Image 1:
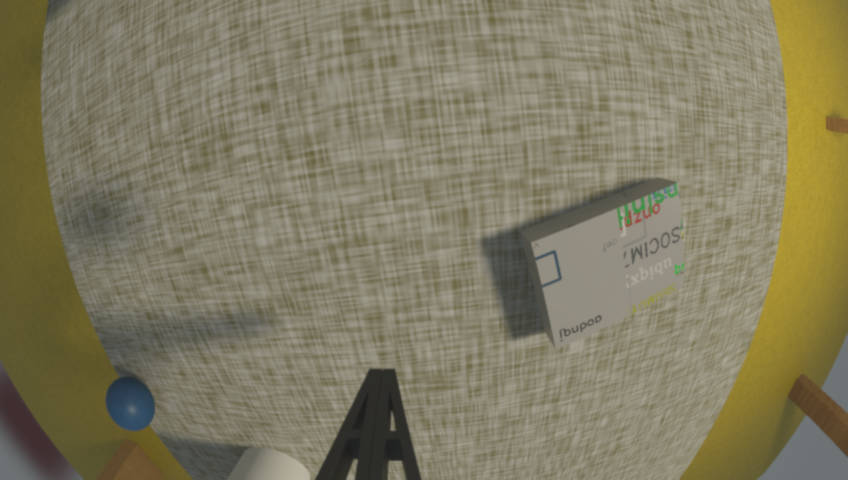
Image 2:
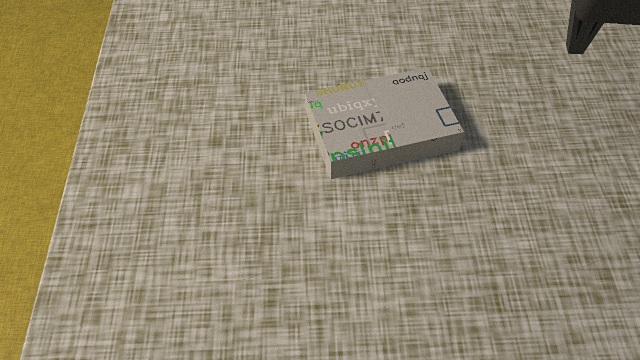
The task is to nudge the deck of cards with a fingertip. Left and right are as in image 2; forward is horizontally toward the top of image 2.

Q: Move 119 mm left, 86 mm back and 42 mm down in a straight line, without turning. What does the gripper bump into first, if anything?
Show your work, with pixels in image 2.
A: Path of the gripper's tip: (574, 49) to (374, 212)
Height above the table: 56 mm to 14 mm
Nothing is in the way.
Answer: Nothing
